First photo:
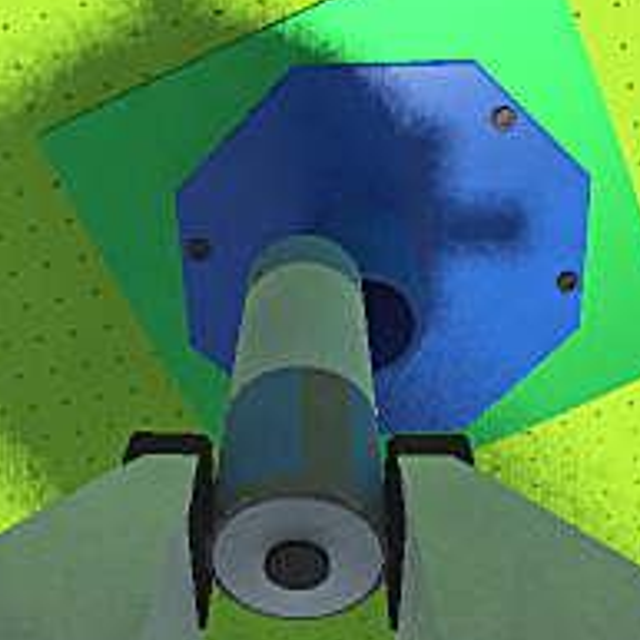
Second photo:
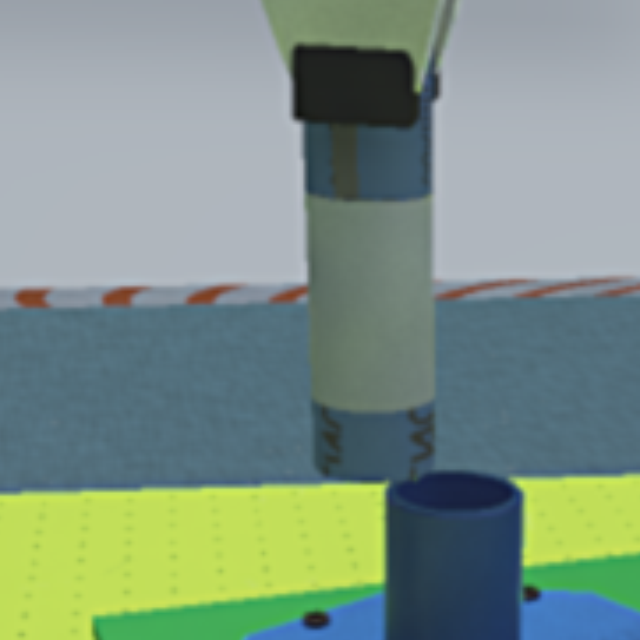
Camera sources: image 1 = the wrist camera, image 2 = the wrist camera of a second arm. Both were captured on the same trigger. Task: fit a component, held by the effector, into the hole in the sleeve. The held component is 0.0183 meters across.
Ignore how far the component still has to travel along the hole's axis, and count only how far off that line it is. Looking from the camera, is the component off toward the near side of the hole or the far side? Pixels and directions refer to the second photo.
Near side
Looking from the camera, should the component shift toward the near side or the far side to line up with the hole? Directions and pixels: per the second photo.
Far side
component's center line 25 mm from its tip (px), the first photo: (302, 362)
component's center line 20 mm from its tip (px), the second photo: (372, 338)
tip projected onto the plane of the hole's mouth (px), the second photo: (374, 508)
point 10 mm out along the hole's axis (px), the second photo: (455, 431)
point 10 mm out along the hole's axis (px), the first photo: (364, 356)
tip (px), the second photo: (374, 466)
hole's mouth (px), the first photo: (361, 327)
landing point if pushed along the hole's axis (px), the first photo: (305, 268)
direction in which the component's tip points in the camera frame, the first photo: [0.00, -0.24, 0.97]
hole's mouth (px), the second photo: (454, 491)
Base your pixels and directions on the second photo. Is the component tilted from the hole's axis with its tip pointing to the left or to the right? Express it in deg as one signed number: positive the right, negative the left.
1
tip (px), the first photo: (304, 286)
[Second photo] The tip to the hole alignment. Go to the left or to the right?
right
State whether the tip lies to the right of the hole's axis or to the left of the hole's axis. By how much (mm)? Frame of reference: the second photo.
left, 12 mm
